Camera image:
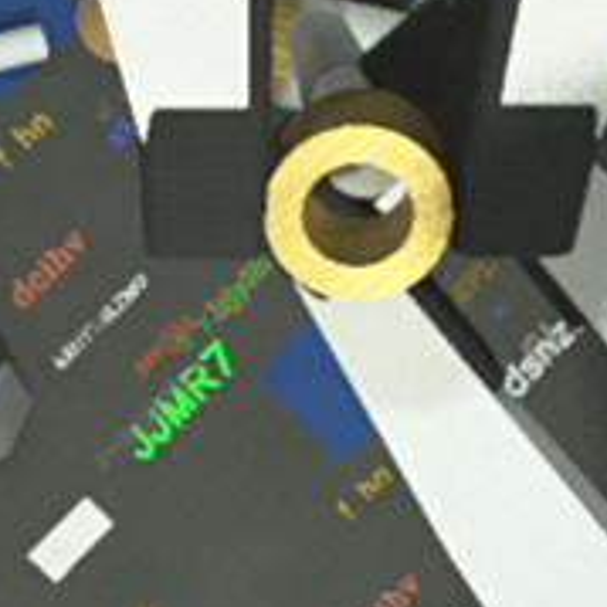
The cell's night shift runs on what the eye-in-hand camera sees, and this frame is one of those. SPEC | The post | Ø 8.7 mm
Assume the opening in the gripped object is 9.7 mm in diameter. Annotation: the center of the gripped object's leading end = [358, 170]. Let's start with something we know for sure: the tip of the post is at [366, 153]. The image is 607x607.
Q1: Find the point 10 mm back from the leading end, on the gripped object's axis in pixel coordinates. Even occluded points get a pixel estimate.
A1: [357, 211]

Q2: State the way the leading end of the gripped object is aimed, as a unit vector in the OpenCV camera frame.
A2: [0.11, -0.47, 0.88]

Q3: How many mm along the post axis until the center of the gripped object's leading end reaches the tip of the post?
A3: Can't tell exactly when looking along the axis: probably 0 to 14 mm. A look from the side would help.

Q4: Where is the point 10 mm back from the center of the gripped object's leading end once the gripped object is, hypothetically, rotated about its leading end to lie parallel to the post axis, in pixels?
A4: [366, 194]

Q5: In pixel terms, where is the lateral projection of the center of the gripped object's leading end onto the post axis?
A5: [374, 173]

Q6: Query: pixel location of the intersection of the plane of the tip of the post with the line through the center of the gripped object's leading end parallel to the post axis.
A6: [351, 151]

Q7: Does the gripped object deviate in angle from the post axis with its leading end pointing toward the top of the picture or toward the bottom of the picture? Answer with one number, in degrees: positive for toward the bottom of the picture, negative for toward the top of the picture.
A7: -9

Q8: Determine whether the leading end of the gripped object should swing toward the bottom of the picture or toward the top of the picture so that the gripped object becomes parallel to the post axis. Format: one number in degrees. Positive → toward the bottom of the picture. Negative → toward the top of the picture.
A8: +9

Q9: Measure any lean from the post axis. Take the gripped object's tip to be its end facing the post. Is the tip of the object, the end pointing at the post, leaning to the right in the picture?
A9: Yes

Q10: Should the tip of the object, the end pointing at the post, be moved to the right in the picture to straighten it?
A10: No

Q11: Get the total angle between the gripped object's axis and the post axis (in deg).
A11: 10

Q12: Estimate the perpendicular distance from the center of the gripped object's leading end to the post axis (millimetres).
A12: 1.5
